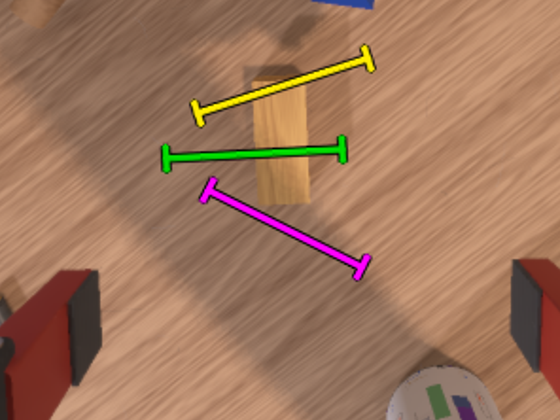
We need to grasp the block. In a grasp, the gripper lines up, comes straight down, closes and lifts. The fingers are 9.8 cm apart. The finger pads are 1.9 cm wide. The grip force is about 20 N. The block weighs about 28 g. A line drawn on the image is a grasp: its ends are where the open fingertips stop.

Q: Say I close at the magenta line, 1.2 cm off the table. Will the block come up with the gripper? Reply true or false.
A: false
